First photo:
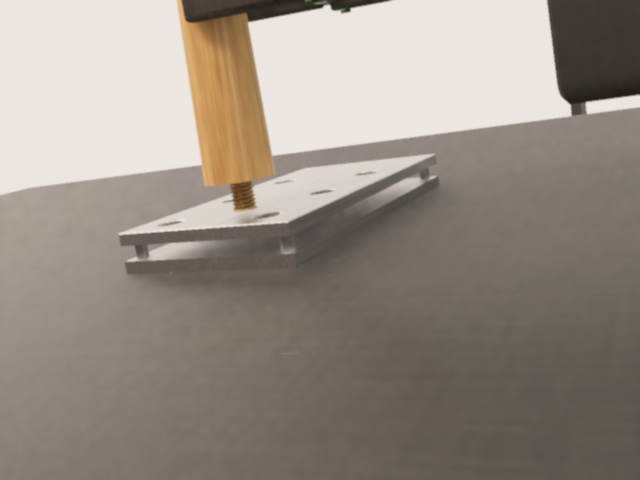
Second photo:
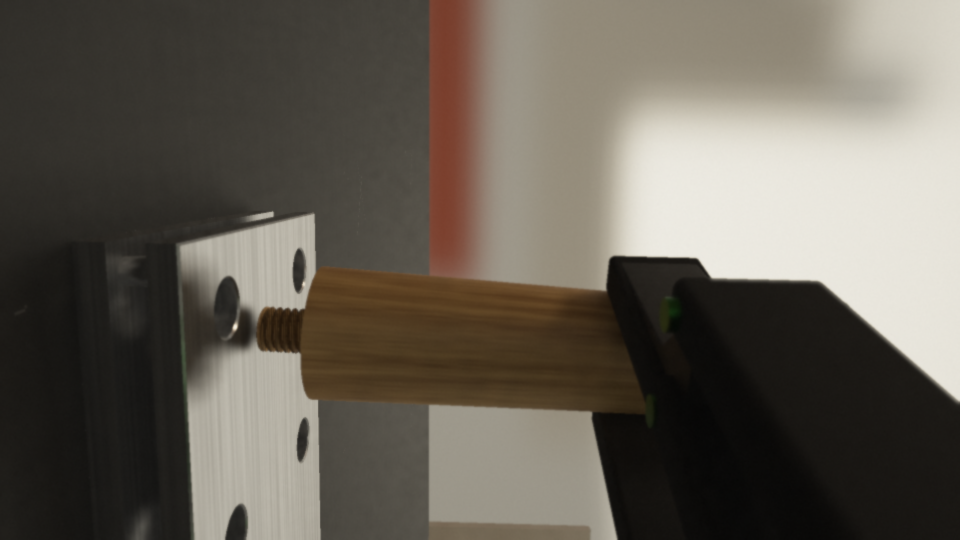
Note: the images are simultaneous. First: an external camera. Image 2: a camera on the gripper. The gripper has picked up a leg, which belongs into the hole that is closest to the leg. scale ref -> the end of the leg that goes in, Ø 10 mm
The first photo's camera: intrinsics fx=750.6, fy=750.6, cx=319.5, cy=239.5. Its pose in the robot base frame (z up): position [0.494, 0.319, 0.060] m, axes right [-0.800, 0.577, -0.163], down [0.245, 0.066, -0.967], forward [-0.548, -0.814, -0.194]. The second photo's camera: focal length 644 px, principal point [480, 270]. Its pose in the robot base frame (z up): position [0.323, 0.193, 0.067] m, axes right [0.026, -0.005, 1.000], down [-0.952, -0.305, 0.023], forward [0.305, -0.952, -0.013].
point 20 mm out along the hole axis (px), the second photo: [332, 310]
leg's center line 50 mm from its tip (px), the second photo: [497, 343]
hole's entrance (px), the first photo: [266, 215]
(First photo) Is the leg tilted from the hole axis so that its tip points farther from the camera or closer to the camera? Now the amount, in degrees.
closer, 2 degrees
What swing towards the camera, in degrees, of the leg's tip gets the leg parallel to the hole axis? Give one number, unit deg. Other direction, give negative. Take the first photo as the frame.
-2
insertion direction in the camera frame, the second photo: [-1.00, -0.02, 0.01]
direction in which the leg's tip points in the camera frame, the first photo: [0.15, 0.98, 0.15]
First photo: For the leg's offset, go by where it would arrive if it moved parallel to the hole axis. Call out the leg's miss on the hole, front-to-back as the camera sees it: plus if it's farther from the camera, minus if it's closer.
+14 mm
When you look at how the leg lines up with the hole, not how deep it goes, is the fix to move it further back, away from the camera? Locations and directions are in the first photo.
No
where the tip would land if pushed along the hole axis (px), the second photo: [255, 328]
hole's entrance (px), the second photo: [227, 307]
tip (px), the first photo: [245, 209]
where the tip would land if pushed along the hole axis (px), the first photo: [246, 213]
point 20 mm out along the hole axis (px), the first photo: [256, 163]
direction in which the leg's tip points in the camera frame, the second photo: [-1.00, -0.07, 0.00]
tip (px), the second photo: [263, 328]
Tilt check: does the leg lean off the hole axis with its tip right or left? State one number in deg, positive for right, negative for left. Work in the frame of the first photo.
-1
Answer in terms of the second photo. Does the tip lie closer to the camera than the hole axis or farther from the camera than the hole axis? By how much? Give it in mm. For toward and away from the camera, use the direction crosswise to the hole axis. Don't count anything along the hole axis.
farther, 15 mm
